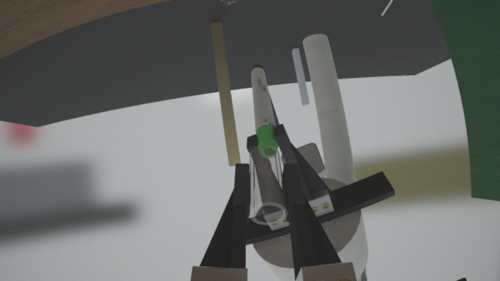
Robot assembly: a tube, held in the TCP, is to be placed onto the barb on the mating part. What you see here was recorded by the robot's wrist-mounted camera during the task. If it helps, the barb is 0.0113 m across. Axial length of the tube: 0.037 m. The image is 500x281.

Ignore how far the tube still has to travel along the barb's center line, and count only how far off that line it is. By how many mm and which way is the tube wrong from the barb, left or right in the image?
2.6 mm left

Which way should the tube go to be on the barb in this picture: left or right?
right

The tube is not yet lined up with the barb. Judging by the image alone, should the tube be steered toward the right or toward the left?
Toward the right

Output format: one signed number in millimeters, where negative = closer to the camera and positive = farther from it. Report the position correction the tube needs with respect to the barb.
3.0
